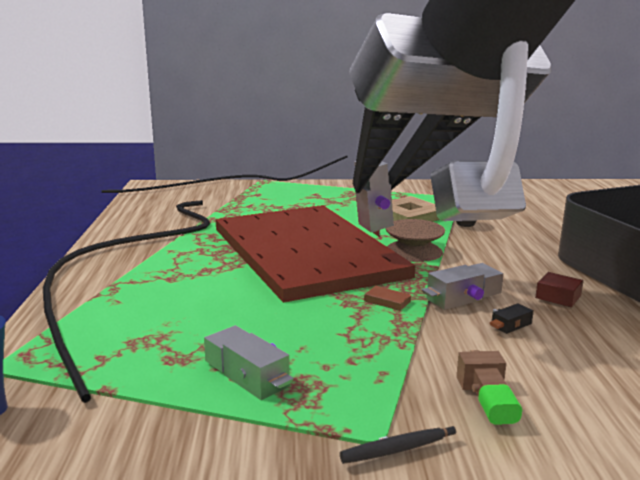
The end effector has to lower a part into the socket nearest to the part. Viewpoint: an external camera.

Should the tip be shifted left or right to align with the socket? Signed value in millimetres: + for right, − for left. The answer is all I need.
9.3
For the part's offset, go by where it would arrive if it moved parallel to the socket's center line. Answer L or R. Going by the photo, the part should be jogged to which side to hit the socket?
R
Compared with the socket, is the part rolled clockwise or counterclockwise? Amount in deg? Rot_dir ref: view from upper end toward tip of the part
Unclear from this view: somewhere between 22 degrees clockwise and 9 degrees counterclockwise. I'd look again from closer, or from another side.
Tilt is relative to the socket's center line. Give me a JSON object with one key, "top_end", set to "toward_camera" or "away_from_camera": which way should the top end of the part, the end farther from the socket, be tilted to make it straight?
{"top_end": "away_from_camera"}
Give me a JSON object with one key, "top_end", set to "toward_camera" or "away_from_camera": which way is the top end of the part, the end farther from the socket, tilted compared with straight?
{"top_end": "toward_camera"}
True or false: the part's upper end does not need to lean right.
false
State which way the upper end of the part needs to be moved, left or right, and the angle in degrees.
Right, 7 degrees
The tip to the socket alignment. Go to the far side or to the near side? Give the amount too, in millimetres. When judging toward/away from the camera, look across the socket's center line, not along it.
Unclear from this view: somewhere between 13.0 mm to the near side and 3.0 mm to the near side. A closer look or another angle would help.
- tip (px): (376, 234)
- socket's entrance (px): (387, 258)
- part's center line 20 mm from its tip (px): (374, 212)
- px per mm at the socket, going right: 1.2
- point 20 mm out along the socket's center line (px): (388, 236)
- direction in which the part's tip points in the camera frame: [0.11, 0.90, 0.43]
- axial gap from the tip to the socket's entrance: 18.9 mm
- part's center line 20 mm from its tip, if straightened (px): (377, 211)
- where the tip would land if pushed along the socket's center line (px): (375, 255)
